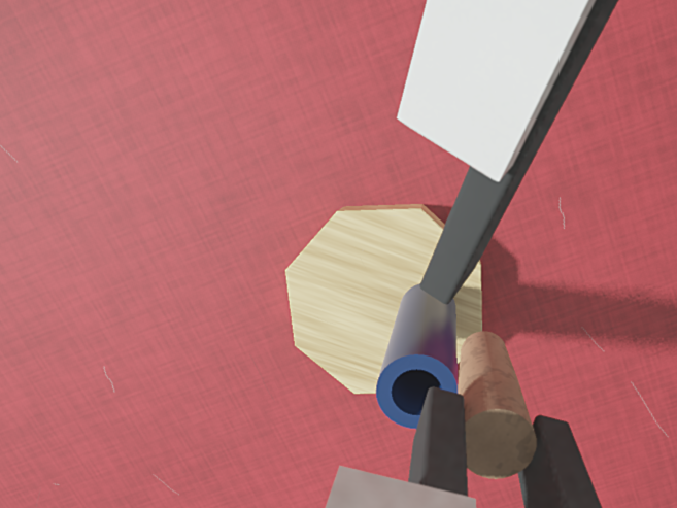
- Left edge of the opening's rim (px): [391, 392]
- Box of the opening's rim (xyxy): [391, 369, 442, 415]
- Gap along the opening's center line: 10.4 mm
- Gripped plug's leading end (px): [483, 352]
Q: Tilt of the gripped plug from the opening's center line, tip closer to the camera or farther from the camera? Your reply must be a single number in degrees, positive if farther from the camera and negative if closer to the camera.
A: 0
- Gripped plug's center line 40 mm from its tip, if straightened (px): [495, 438]
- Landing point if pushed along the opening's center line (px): [481, 337]
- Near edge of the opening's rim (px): [416, 369]
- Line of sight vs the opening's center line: 27°
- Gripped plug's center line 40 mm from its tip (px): [495, 438]
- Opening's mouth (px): [416, 392]
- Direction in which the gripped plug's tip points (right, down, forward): [0.00, -0.29, 0.96]
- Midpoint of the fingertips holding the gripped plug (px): [490, 432]
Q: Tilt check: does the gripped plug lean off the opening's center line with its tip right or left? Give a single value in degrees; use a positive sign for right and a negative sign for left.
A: 0
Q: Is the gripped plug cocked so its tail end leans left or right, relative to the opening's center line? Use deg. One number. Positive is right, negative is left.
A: 0
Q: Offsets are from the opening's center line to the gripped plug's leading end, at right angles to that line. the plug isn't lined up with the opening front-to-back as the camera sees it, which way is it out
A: forward, toward the camera
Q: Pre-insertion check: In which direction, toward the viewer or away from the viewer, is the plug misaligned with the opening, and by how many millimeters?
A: Toward the viewer, 16.8 mm
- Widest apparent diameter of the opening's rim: 51 px
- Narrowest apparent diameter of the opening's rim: 46 px
